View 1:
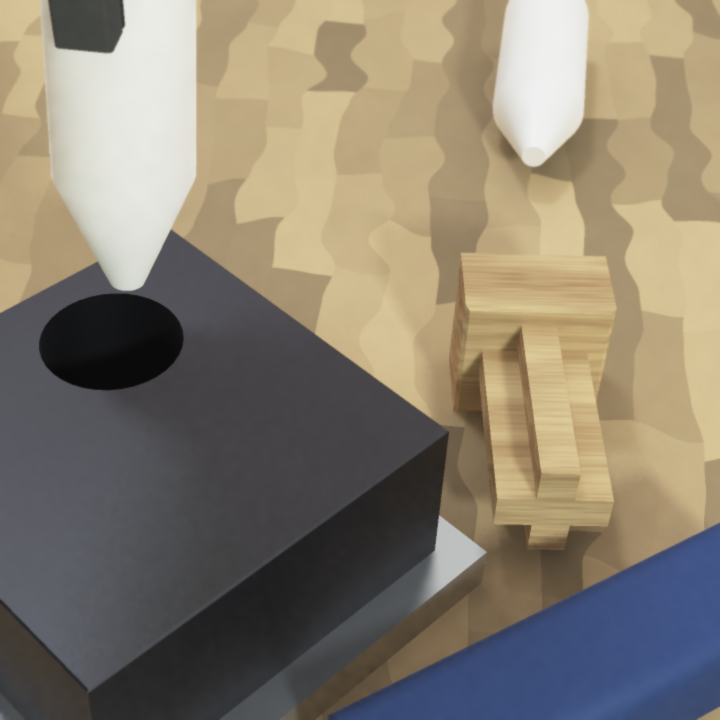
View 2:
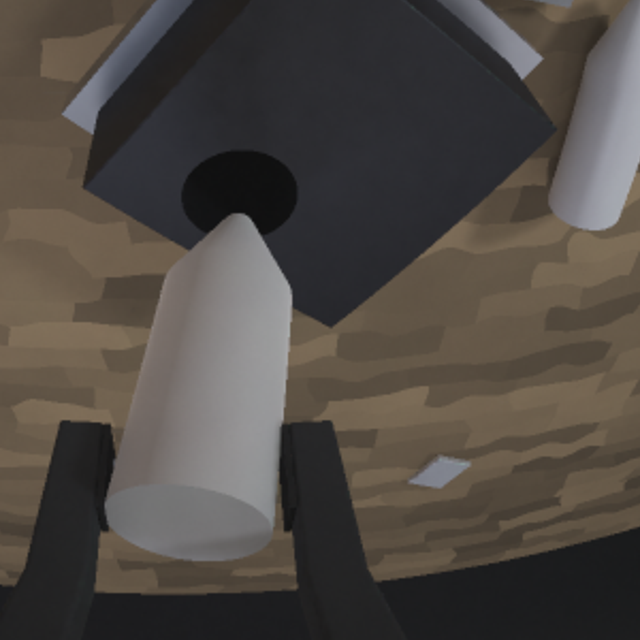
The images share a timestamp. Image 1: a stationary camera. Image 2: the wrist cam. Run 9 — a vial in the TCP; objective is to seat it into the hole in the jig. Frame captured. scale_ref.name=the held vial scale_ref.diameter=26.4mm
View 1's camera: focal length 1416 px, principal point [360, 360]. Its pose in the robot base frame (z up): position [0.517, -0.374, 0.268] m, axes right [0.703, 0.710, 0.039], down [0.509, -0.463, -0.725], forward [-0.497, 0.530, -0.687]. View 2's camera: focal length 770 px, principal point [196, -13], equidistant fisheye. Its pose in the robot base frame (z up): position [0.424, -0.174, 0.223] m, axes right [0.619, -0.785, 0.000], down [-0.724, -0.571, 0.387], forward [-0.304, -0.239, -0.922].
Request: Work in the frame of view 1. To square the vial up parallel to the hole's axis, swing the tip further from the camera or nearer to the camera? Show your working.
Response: Tip at [127, 281]
30 mm back along its center line: [122, 142]
If it were straight, that would be at [115, 154]
The difference has a component of 12.6 px further from the camera
At about 3.19 px/mm, that's 12.6 / 3.19 = 3.9 mm
Its rear end leans asin(3.9 / 30) = 7° that way, so its tip points nearer to the camera
Answer: Further
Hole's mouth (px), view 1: [111, 340]
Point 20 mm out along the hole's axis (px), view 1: [103, 263]
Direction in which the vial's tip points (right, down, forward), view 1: [-0.07, 0.81, 0.58]
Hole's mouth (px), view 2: [239, 197]
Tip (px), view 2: [238, 224]
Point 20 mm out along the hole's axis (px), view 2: [243, 251]
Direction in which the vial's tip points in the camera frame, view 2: [0.14, -0.37, 0.92]
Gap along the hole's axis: 15.1 mm
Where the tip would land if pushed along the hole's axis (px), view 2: [235, 184]
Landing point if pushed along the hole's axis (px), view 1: [132, 338]

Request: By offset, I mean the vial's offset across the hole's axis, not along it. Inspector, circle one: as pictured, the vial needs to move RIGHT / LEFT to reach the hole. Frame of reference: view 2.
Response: Right

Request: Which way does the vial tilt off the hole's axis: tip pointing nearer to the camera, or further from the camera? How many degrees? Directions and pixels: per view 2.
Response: Further, 1 deg
